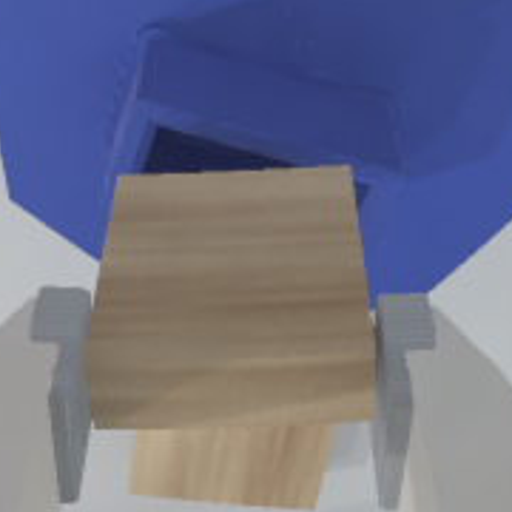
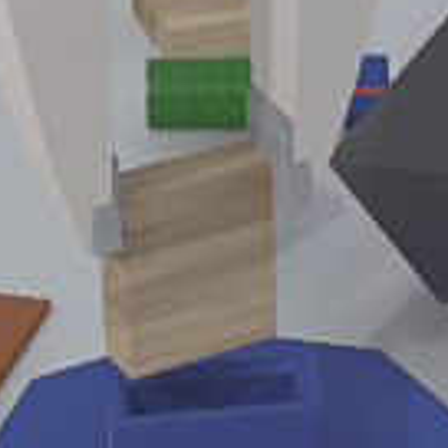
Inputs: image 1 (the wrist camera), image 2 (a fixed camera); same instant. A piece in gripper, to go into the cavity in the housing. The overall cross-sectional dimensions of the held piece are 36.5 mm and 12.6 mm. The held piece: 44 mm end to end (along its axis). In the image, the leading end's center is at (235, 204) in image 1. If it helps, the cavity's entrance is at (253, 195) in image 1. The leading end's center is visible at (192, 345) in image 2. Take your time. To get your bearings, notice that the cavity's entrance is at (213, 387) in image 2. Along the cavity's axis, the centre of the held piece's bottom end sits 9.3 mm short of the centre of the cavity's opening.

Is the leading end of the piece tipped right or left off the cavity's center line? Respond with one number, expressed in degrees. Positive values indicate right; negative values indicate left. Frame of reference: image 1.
0
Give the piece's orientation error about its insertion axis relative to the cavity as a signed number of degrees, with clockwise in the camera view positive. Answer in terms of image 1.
-22°
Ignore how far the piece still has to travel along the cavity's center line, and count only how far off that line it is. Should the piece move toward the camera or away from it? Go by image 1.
away
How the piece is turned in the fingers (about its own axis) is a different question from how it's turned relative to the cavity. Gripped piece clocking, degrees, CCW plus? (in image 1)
+5°
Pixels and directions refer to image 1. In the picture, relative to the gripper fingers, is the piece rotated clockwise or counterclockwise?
It's rotated counterclockwise.
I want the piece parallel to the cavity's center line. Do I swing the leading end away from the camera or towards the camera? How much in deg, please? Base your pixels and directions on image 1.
0°
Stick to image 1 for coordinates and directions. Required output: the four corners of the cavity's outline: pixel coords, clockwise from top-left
(157, 131), (372, 191), (343, 253), (133, 196)
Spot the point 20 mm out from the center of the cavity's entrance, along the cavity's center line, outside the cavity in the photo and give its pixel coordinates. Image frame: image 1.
(253, 266)
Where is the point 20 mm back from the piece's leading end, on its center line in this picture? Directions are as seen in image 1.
(234, 280)
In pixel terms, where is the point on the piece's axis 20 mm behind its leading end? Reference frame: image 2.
(188, 266)
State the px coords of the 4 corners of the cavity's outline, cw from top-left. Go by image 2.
(126, 378), (292, 364), (301, 396), (131, 410)
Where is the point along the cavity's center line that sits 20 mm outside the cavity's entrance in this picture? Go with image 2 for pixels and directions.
(210, 309)
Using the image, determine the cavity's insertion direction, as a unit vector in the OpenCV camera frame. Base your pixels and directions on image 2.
[0.03, 0.87, 0.49]
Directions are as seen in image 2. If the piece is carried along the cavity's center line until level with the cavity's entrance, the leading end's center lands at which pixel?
(193, 380)
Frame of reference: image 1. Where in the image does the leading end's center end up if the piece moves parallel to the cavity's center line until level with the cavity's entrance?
(236, 172)
